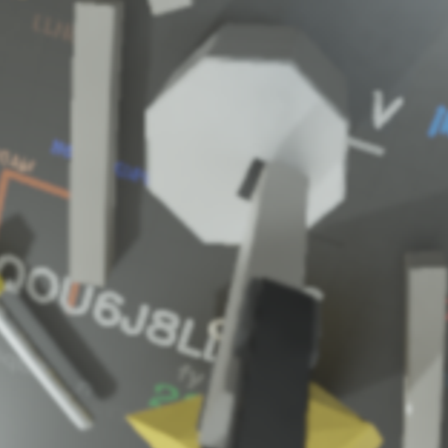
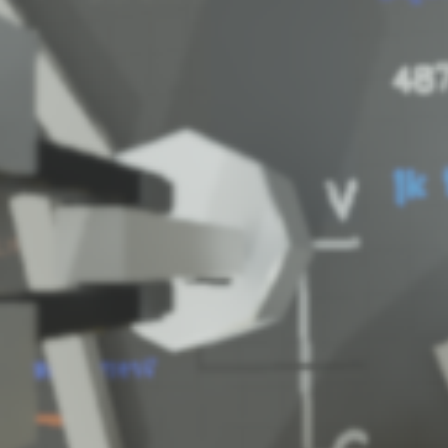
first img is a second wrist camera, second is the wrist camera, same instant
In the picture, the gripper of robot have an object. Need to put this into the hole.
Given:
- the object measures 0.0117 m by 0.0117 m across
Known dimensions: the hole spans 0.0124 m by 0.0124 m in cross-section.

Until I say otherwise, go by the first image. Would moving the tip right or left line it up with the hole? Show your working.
Tip at [280, 188], hole at [266, 185]
Gap along the axis ≈ 2.6 mm
Pushed straight in, it lands at [281, 184]
Its miss has a component of 14.8 px right
Scale that way ≈ 3.9 px/mm
Offset = 14.8 / 3.9 = 3.8 mm
Final answer: left
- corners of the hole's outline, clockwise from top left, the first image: [253, 155], [298, 175], [278, 215], [234, 195]
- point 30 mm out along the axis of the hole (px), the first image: [255, 237]
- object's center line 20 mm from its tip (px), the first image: [275, 223]
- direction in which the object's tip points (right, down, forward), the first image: [0.07, -0.35, 0.93]
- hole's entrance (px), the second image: [209, 260]
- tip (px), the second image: [220, 252]
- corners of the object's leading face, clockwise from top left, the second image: [196, 228], [243, 227], [243, 276], [196, 276]
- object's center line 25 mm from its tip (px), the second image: [194, 250]
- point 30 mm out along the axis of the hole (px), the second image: [175, 257]
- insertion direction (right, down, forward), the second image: [0.19, 0.02, 0.98]
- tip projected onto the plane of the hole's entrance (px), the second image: [222, 252]
